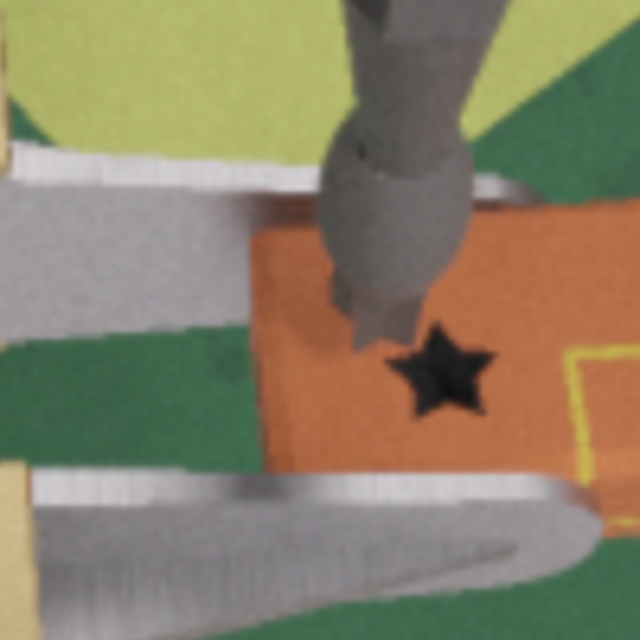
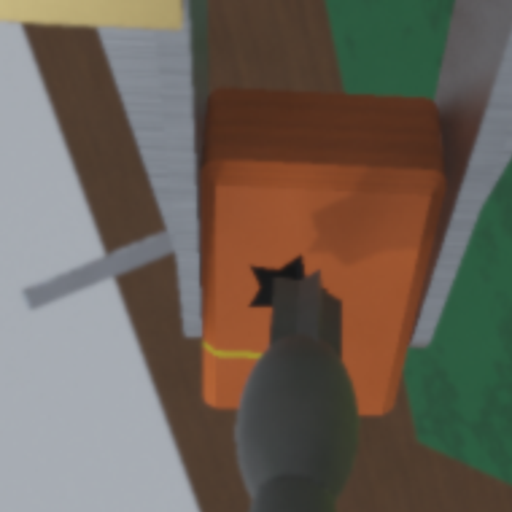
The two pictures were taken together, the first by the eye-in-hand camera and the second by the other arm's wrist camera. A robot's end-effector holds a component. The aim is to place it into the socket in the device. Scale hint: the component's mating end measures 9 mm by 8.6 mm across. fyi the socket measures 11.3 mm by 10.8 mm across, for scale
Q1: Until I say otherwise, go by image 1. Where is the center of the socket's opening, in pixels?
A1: (442, 374)
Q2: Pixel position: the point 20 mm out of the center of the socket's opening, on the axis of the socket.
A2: (463, 264)
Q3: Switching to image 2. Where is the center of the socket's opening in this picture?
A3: (284, 288)
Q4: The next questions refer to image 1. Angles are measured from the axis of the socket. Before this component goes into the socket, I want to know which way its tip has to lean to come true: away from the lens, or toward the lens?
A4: Toward the lens
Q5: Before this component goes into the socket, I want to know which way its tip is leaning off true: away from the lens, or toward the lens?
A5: Away from the lens
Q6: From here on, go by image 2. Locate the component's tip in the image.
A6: (304, 296)
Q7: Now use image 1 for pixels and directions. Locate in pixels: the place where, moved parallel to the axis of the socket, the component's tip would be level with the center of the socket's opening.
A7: (374, 359)
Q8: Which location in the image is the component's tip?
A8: (380, 315)
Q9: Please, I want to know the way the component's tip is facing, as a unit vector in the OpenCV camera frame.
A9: [-0.01, 0.34, 0.94]
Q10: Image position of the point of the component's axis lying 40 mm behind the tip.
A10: (412, 63)
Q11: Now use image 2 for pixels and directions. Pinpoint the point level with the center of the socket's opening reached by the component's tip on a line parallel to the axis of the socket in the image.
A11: (304, 250)
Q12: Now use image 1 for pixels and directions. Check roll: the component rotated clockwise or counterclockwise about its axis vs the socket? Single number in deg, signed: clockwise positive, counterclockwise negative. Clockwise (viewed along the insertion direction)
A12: +1
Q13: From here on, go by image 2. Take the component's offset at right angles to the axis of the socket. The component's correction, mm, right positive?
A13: -2.5 mm
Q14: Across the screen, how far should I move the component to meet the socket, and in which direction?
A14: 2.5 mm to the left
